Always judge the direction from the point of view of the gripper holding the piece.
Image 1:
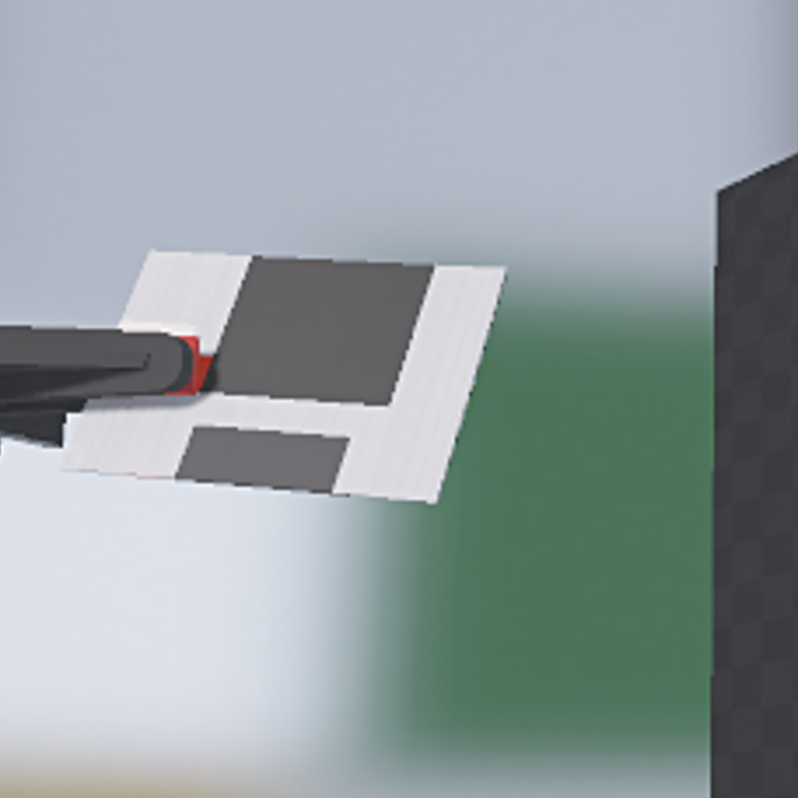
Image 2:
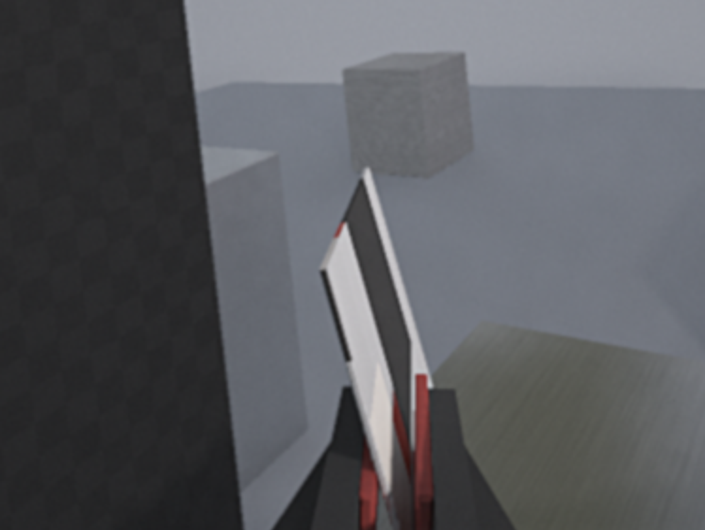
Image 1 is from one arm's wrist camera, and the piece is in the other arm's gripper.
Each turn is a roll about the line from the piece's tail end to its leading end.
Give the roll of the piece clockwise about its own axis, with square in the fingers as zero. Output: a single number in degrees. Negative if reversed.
-18

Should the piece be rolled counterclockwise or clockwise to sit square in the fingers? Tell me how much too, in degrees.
Clockwise, 18°
